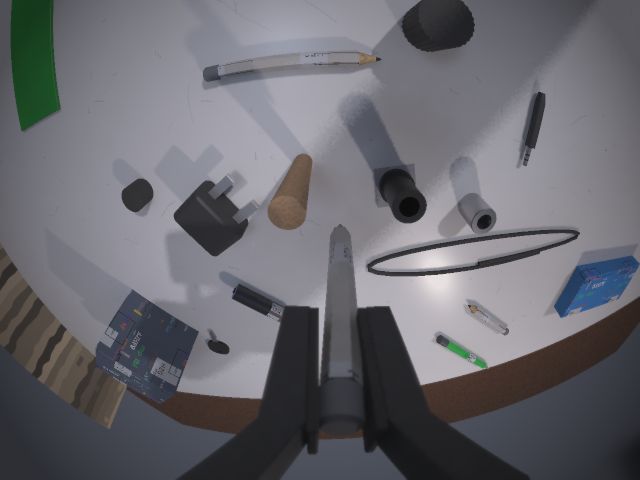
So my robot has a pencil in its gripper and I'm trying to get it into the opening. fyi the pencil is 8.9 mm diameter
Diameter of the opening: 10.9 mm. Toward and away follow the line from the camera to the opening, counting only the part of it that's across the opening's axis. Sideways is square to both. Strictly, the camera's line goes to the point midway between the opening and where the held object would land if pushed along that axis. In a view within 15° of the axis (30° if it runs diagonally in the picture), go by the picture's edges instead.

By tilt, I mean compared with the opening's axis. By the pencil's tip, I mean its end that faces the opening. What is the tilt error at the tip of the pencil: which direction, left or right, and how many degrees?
Left, 2°
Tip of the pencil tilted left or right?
Left
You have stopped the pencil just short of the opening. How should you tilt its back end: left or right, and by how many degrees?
Left, 2°
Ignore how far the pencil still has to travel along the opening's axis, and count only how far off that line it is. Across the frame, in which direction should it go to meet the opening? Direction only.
right
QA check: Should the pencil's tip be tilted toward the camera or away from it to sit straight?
The tip should be tilted 3° toward the camera.
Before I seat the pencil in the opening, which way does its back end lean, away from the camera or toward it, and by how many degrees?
Toward the camera, by 3 degrees.
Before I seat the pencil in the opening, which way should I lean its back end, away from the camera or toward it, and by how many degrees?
Away from the camera, by 3 degrees.
